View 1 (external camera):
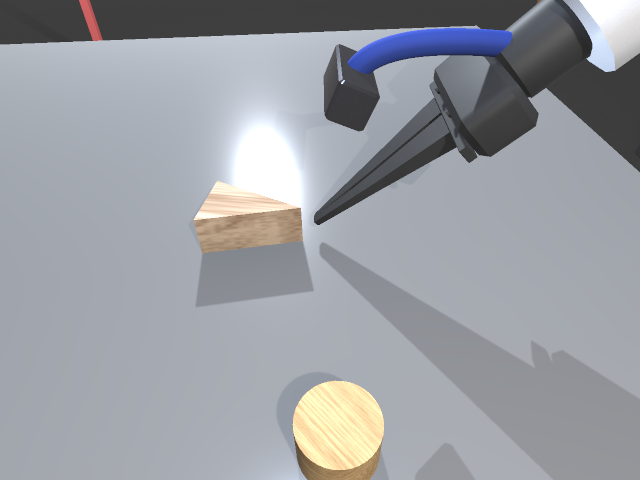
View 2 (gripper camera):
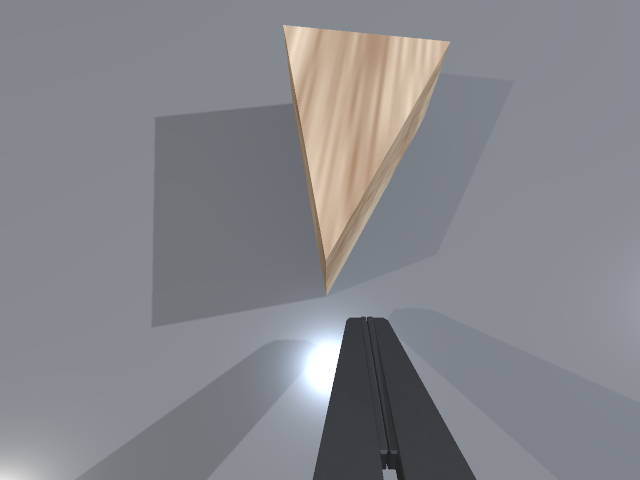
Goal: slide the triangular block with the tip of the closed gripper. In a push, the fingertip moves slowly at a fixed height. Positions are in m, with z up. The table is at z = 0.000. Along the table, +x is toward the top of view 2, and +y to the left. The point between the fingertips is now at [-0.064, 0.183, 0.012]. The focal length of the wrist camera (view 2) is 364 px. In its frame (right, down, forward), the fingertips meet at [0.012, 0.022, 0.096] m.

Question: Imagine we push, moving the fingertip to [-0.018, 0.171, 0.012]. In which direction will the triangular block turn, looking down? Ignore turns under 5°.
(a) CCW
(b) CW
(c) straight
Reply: c

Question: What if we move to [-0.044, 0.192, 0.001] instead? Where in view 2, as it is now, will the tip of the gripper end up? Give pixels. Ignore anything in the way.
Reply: [330, 265]

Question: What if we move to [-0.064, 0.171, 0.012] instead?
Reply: [409, 323]

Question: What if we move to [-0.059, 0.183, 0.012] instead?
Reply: [361, 303]
